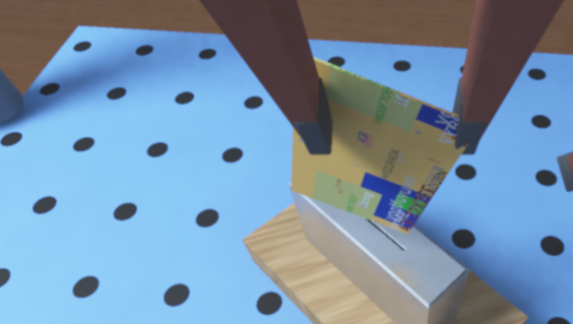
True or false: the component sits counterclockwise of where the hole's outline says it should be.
True.
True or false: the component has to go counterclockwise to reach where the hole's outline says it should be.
False.
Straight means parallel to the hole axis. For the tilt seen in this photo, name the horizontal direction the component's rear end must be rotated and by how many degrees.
Left, 11°
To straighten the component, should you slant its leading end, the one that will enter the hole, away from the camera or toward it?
toward
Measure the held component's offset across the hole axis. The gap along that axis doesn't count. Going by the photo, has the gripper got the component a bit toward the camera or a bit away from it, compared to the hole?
A bit toward the camera, 13 mm.
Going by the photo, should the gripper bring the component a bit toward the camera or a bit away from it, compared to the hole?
A bit away from the camera, 13 mm.
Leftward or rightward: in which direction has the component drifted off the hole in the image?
Leftward
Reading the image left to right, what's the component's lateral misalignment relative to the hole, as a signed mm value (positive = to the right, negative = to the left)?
-6 mm
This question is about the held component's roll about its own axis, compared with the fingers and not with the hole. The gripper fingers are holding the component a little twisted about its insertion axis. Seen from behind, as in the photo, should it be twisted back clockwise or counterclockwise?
Counterclockwise
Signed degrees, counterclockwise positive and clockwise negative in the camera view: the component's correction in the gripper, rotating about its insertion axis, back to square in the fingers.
17°
